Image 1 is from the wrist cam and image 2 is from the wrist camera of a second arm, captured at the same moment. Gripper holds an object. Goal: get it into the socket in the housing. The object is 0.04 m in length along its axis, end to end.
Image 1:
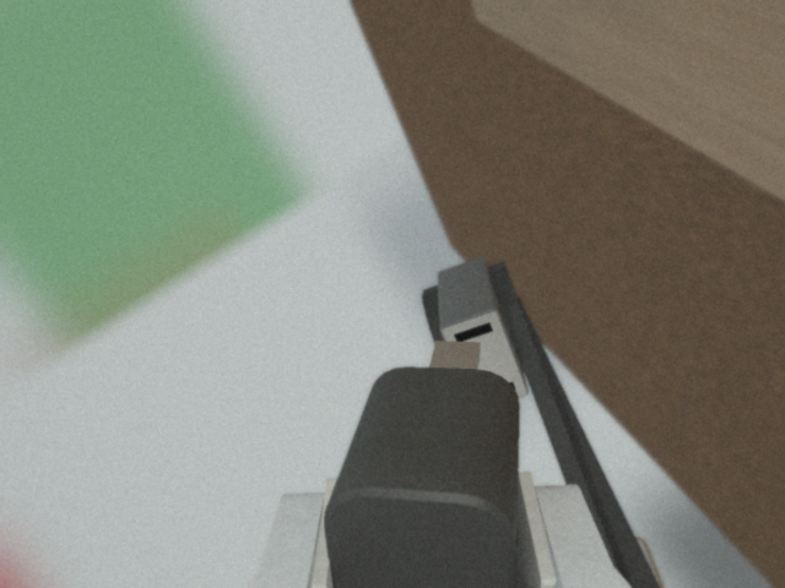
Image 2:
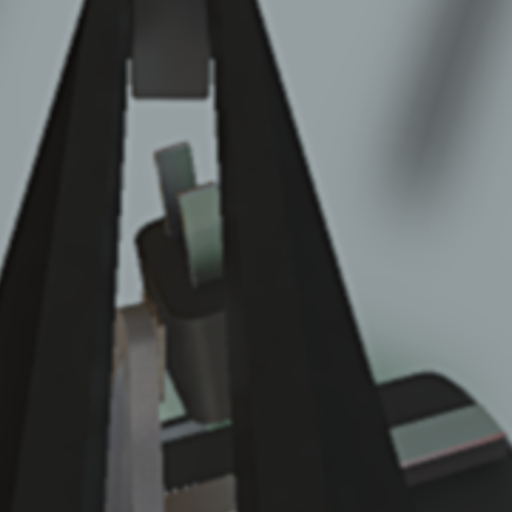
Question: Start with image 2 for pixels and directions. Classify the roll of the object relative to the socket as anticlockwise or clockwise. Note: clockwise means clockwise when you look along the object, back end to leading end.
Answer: clockwise
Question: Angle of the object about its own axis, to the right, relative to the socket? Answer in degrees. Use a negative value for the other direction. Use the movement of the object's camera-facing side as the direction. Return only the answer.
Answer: +19.0
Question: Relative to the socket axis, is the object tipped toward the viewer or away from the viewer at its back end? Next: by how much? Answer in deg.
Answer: away, 0.7°
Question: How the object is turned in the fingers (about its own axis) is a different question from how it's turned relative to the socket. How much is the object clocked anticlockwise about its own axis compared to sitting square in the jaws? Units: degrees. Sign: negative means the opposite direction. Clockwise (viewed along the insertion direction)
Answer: +0.2
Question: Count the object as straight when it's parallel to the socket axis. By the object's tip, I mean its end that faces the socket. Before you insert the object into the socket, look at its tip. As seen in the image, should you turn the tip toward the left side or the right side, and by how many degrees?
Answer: The right side, 8.3 degrees
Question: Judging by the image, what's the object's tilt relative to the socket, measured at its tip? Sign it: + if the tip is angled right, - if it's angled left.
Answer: -8.3°
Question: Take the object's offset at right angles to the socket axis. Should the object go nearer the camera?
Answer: Yes
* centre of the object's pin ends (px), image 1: (459, 383)
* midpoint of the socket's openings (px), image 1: (485, 362)
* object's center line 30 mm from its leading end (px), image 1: (433, 531)
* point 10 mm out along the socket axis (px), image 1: (490, 390)
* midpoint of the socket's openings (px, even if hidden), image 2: (170, 68)
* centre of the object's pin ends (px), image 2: (184, 166)
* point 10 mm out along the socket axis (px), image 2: (170, 128)
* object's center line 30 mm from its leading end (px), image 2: (208, 315)
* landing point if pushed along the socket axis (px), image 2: (184, 33)
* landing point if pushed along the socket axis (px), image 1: (452, 315)
